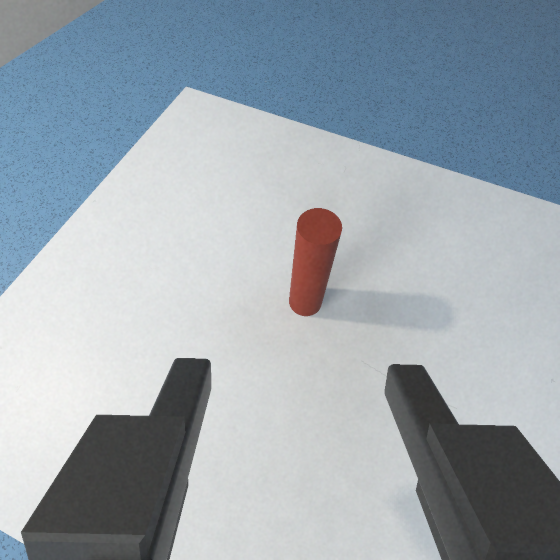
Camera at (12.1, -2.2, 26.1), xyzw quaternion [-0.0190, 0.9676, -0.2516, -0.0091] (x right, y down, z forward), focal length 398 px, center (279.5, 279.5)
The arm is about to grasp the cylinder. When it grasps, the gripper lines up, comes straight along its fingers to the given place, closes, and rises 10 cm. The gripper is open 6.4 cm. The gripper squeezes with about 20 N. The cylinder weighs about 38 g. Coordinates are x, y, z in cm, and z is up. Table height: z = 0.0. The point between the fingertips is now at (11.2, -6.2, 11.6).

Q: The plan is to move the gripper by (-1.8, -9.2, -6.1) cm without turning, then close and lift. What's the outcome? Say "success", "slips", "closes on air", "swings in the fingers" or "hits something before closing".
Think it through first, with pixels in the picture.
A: Open fingertips: (270, 255) and (374, 259)
Their height above the table: 5.5 cm
Way in: clear.
The fingers overlap it by 2.6 cm from their tips.
Width at the pads: 2.4 cm
Once gripped, the pads press on it about 5° from head-on.
Weight: about 38 g
Center of mass: (311, 269)
The pads can hold that.
Answer: success

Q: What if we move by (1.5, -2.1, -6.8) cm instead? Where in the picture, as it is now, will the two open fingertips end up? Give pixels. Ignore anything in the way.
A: (203, 369) and (322, 372)

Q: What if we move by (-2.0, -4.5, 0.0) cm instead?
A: (271, 270) and (422, 275)

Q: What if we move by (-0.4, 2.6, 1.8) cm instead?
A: (207, 444) and (422, 450)

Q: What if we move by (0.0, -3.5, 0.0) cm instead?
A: (221, 289) and (377, 294)

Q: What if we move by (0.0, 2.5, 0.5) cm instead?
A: (201, 445) and (396, 450)

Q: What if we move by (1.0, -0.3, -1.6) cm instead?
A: (193, 376) and (350, 380)

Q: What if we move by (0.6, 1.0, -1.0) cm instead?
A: (195, 407) and (365, 411)
